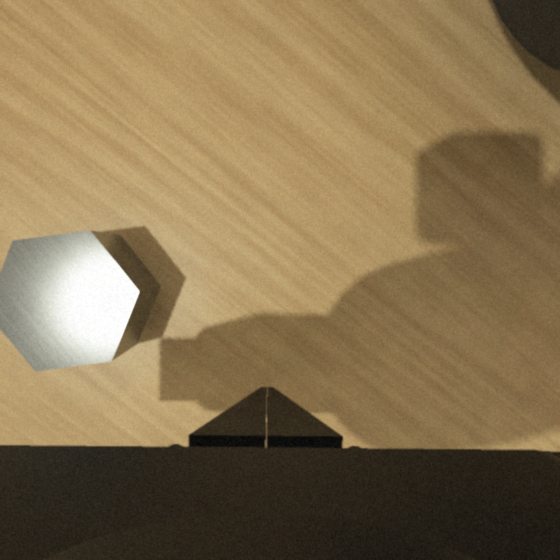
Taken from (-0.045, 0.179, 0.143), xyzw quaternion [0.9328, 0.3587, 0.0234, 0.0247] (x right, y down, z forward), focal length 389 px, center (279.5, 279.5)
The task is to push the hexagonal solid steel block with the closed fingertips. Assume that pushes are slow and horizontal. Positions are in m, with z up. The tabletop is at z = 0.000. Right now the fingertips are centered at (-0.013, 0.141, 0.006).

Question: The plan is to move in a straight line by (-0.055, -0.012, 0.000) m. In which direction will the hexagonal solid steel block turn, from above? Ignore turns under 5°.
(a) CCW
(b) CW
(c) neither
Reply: c
